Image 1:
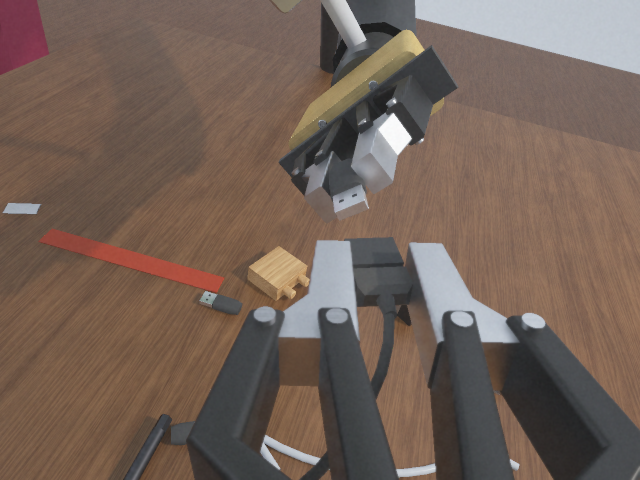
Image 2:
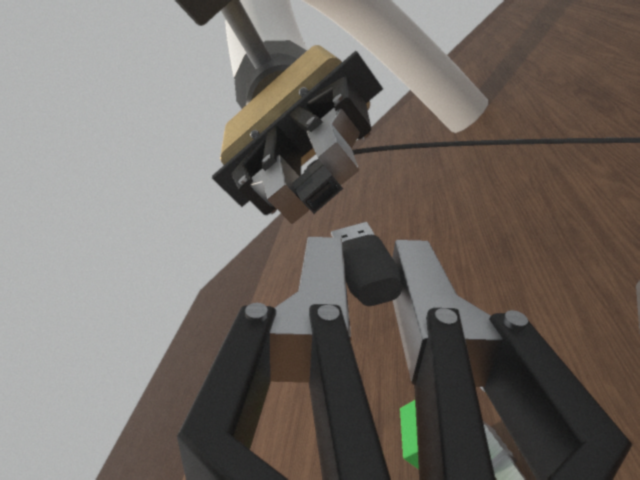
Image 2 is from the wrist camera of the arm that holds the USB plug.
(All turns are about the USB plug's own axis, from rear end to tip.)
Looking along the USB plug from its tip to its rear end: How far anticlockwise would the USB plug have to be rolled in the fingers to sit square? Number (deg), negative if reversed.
+15.1
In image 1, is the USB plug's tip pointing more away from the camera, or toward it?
Toward
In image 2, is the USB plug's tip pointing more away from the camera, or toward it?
Away
